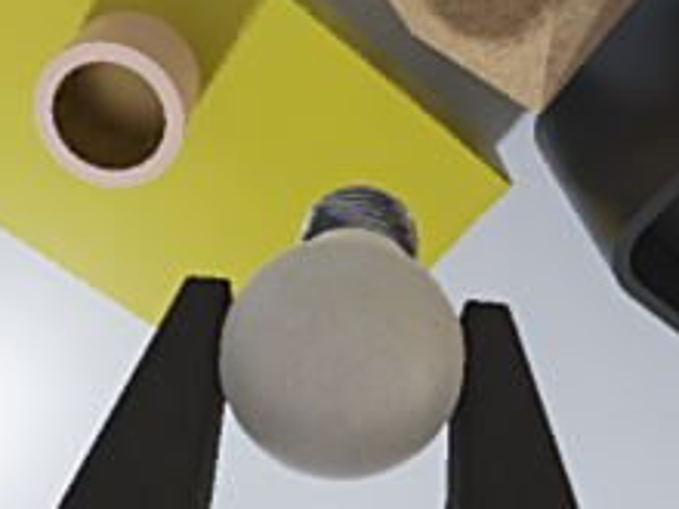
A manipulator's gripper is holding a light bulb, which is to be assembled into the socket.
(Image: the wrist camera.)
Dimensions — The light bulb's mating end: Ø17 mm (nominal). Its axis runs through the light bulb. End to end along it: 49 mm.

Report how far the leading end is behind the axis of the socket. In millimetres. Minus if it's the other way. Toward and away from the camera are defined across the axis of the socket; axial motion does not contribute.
0.8

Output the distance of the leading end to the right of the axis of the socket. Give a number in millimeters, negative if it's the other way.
40.4

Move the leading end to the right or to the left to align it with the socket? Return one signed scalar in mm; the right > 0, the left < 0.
-40.4

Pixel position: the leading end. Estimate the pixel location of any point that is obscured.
(360, 236)

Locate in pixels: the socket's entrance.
(109, 117)

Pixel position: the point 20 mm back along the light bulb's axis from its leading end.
(351, 298)

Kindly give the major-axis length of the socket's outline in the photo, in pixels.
119 px

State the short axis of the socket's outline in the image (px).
105 px

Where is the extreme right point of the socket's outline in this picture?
(165, 132)

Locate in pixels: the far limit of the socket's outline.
(101, 169)

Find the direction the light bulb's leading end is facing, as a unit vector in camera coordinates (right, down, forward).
[0.06, -0.49, 0.87]

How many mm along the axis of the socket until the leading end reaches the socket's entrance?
19.9 mm

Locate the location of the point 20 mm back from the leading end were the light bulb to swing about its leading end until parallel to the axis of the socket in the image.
(366, 302)
